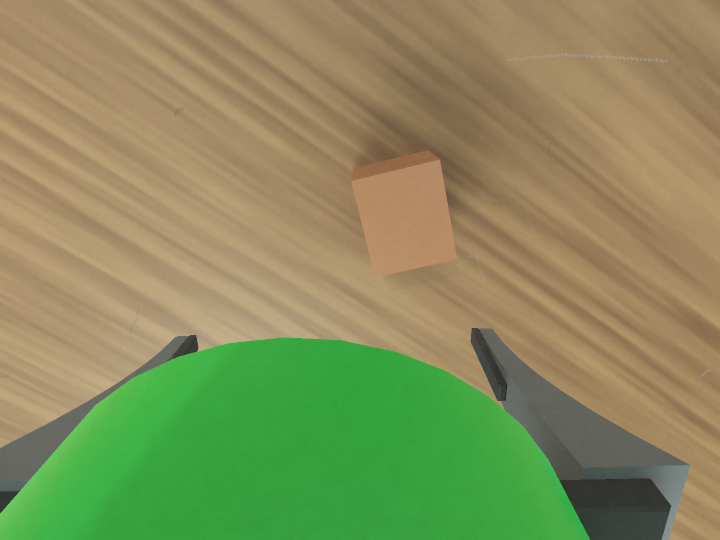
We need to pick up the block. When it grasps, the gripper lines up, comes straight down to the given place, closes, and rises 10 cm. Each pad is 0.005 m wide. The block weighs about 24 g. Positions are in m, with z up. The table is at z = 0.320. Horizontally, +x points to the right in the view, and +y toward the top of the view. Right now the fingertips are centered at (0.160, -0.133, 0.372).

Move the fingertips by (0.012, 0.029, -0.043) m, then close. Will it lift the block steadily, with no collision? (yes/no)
yes

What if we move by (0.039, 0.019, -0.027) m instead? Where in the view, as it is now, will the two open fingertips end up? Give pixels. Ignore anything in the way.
(334, 253) and (574, 246)

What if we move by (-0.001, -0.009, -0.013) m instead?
(213, 346) and (456, 340)
